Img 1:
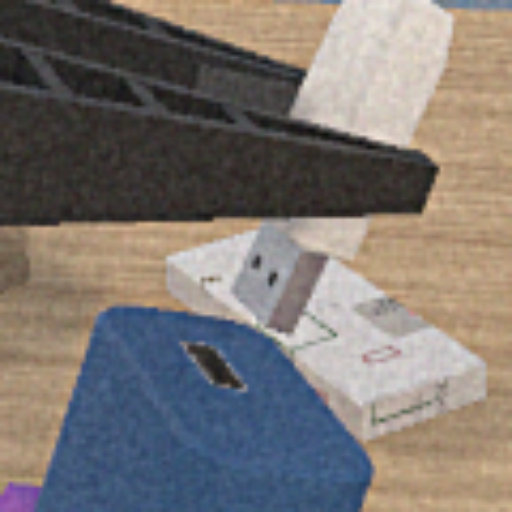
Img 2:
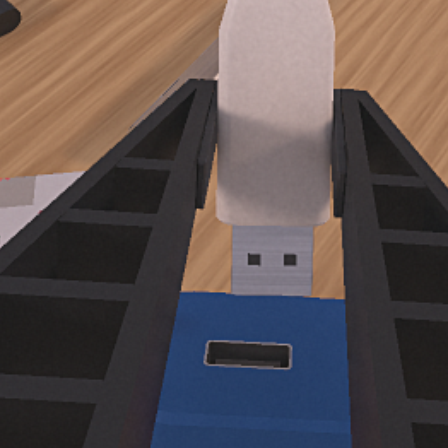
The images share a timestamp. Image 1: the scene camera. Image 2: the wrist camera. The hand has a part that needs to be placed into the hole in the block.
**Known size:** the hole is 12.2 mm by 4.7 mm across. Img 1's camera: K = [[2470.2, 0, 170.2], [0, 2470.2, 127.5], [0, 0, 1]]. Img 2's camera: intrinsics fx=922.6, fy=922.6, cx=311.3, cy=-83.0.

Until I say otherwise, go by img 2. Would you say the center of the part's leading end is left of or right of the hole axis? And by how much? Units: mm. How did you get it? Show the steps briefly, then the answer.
Leading end at (271, 289), hole at (248, 354)
Gap along the axis ≈ 9.6 mm
Pushed straight in, it lands at (268, 343)
Its miss has a component of 19.2 px right
Scale that way ≈ 6.64 px/mm
Offset = 19.2 / 6.64 = 2.9 mm
Answer: Right, 2.9 mm
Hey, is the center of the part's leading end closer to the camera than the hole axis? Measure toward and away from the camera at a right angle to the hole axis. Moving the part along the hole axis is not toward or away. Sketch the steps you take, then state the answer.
Img 2: leading end at (271, 289), hole at (248, 354)
Img 1: leading end at (260, 313), hole at (213, 365)
Let g be the gap along the axis, d the offset away from img 2's camera, and s the offset to the right in img 2
s ≈ 2.9 mm
In img 2 it looks 9.0 mm out along the axis: 0.77 g + 0.64 d - 0.01 s = 9.0
In img 1 it looks 3.6 mm across the axis (right is positive): 0.87 d + 0.49 s = 3.6
Solving: g = 9.6 mm, d = 2.5 mm
Answer: No
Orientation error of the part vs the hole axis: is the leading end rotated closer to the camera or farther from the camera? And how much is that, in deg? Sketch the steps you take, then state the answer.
Leading end at (271, 289)
30 mm back along its center line: (276, 93)
If it were straight, that would be at (283, 104)
The difference has a component of 13.0 px farther from the camera
At about 3.05 px/mm, that's 13.0 / 3.05 = 4.3 mm
Its back end leans asin(4.3 / 30) = 8° that way, so its leading end points closer to the camera
Answer: Closer, 8 deg
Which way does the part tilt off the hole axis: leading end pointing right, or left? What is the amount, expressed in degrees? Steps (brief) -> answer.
Leading end at (271, 289)
30 mm back along its center line: (276, 93)
If it were straight, that would be at (283, 104)
The difference has a component of 8.0 px left
At about 6.96 px/mm, that's 8.0 / 6.96 = 1.1 mm
Its back end leans asin(1.1 / 30) = 2° that way, so its leading end points right
Answer: Right, 2 deg
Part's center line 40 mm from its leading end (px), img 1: (390, 38)
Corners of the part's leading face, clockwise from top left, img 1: (229, 290), (257, 299), (293, 336), (264, 328)
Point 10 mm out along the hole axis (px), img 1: (236, 298)
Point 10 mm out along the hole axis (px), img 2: (251, 296)
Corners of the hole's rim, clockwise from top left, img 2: (209, 341), (289, 345), (289, 368), (205, 363)
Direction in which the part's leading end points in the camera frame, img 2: [-0.03, 0.99, 0.11]
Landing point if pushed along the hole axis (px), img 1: (238, 378)
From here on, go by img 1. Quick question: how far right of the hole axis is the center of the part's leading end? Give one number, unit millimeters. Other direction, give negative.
3.7
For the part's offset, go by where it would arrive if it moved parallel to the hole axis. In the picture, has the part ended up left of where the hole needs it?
No
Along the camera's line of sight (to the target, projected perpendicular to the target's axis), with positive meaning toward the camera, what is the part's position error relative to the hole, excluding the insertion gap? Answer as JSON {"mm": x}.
{"mm": 1.2}
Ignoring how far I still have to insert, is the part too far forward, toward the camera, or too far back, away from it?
It's too far forward.
